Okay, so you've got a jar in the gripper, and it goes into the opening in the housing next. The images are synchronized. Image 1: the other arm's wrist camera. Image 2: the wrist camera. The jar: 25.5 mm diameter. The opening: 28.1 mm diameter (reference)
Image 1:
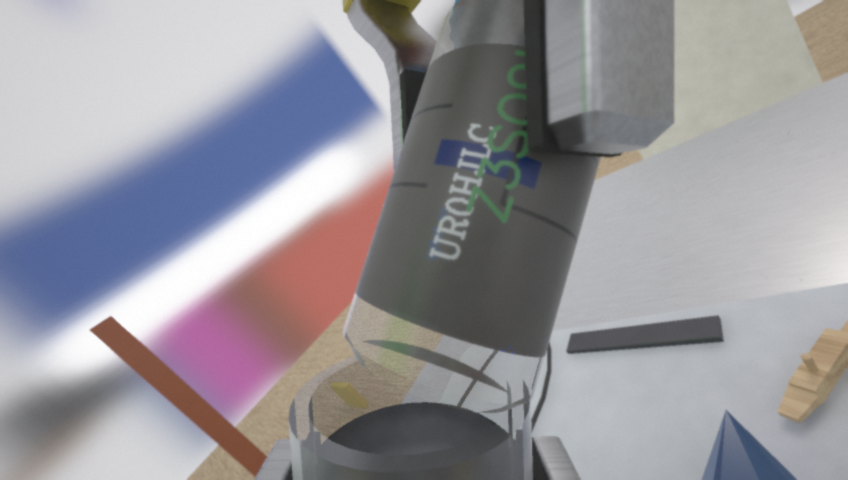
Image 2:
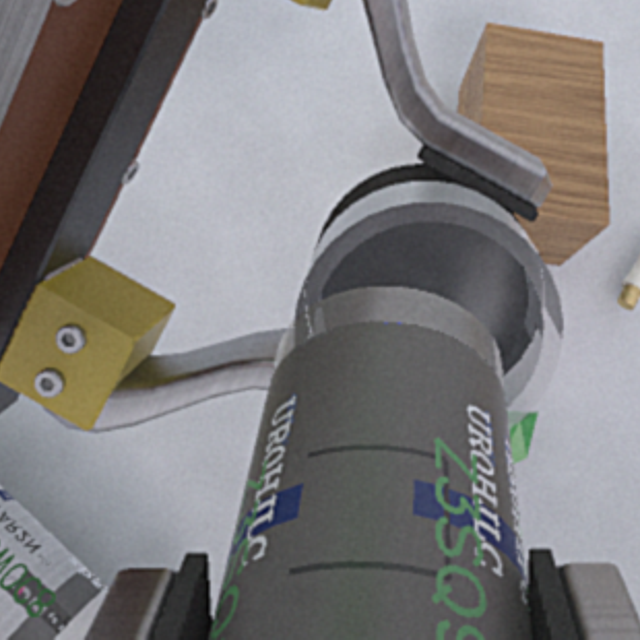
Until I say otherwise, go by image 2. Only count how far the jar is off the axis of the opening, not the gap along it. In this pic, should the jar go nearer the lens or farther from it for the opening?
Nearer
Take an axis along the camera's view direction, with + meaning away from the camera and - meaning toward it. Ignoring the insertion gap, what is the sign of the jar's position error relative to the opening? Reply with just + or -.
+
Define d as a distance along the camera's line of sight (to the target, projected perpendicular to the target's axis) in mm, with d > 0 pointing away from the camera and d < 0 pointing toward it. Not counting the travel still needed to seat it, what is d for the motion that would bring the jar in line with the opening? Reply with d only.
-1
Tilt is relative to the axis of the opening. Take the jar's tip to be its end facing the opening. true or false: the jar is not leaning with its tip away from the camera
true
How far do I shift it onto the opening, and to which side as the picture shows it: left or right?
5 mm to the right
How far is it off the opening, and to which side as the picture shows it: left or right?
5 mm to the left
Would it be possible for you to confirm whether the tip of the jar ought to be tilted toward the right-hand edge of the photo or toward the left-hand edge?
It ought to be tilted toward the left-hand edge.
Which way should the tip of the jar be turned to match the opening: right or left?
Left
